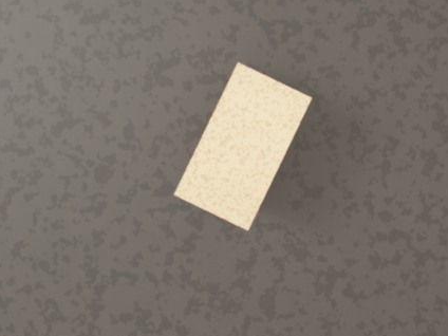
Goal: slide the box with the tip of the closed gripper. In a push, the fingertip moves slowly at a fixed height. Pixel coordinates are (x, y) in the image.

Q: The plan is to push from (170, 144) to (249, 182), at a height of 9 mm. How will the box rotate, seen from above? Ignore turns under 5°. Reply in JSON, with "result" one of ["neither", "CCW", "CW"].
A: {"result": "CCW"}
